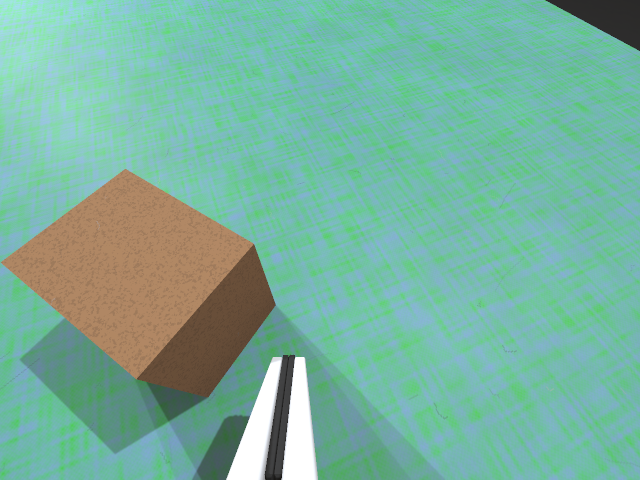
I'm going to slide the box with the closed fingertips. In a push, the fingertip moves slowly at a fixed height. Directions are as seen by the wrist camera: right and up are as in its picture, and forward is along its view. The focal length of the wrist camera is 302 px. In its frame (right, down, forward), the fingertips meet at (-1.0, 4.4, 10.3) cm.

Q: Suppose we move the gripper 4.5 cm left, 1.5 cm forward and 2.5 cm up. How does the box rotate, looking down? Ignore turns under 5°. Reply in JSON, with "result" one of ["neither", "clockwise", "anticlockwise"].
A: {"result": "neither"}

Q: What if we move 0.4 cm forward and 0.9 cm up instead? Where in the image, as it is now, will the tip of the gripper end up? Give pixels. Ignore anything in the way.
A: (289, 340)

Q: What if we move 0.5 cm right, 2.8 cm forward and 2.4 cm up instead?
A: (306, 287)
